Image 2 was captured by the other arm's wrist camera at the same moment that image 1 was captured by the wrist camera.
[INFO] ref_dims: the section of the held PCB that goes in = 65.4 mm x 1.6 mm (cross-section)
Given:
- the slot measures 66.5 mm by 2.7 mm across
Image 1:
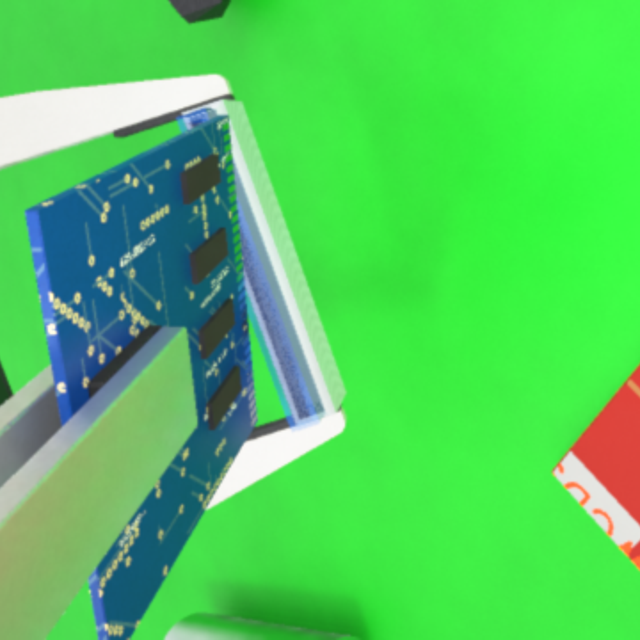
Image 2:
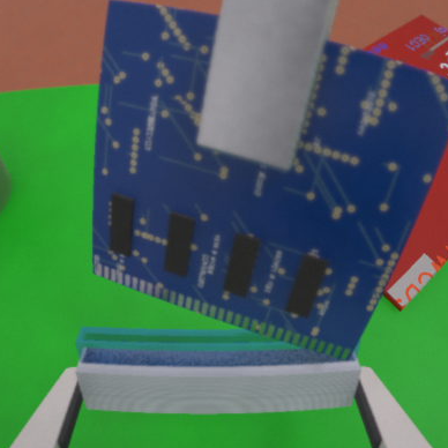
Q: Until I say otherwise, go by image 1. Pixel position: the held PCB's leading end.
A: (240, 275)
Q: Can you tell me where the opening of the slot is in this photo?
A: (249, 273)
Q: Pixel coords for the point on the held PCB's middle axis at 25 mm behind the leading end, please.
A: (192, 328)
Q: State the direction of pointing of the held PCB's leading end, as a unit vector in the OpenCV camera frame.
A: [0.05, -0.29, 0.96]
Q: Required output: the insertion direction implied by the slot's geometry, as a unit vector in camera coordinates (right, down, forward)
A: [-0.01, -0.11, 0.99]
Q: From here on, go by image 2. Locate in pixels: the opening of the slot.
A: (218, 337)
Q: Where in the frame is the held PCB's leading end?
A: (215, 317)
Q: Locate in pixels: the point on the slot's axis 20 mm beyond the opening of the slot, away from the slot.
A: (218, 266)
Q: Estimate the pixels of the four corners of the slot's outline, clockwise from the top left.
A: (87, 331), (348, 329), (351, 336), (84, 338)
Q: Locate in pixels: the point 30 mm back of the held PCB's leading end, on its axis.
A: (239, 206)
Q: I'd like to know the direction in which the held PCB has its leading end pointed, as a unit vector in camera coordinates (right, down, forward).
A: [-0.20, 0.84, 0.50]
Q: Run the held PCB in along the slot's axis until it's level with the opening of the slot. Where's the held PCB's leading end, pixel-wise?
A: (215, 337)
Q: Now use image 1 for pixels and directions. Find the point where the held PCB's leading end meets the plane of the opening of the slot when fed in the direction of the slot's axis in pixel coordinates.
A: (248, 270)
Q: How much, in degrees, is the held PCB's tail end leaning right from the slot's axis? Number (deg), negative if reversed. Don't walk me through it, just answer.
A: -3
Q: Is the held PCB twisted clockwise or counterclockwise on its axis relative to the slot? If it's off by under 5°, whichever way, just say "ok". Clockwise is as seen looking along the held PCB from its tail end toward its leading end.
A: Clockwise
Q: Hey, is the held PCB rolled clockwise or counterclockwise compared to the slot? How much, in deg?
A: Clockwise, 18°
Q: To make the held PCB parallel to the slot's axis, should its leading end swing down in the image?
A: Yes
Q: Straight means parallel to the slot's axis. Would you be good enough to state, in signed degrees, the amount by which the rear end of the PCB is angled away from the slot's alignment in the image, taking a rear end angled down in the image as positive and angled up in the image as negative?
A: +11°
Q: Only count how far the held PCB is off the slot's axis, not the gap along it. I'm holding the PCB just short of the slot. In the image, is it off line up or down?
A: up
